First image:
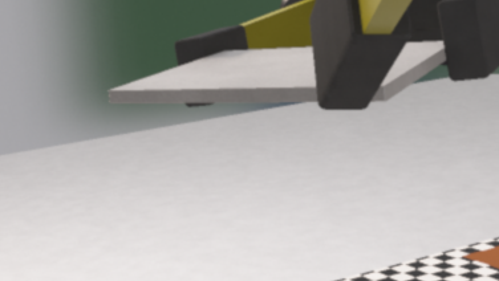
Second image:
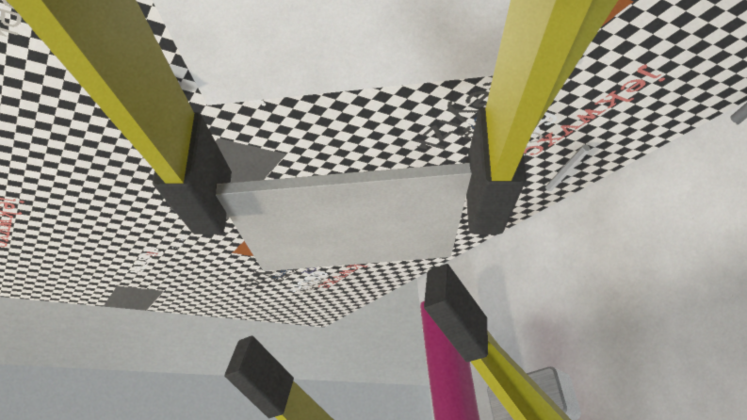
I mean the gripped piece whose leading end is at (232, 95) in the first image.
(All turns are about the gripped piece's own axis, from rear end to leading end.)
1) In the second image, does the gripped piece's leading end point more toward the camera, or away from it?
Away
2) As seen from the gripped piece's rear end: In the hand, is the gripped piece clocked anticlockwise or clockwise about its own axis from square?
Anticlockwise
